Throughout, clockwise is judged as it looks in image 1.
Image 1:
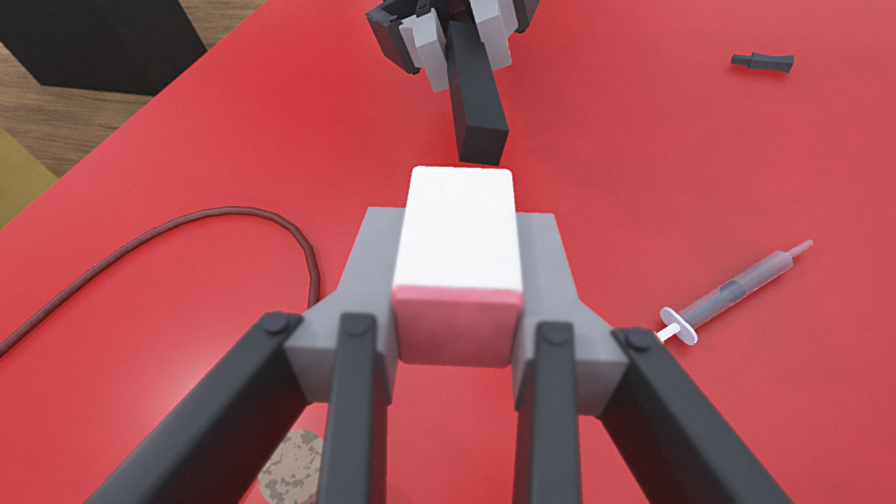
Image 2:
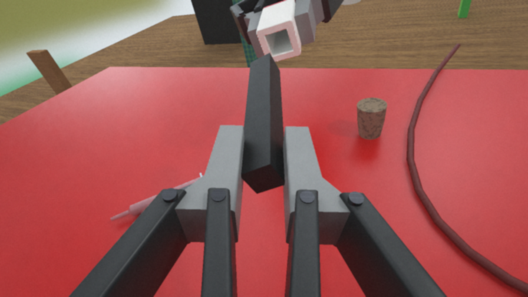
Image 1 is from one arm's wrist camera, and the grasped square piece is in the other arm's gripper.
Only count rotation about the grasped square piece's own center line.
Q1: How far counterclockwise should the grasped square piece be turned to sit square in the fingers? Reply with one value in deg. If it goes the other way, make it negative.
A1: +30
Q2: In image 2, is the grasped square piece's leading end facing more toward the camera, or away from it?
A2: Away
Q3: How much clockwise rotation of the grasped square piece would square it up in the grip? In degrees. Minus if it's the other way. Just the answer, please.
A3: -30
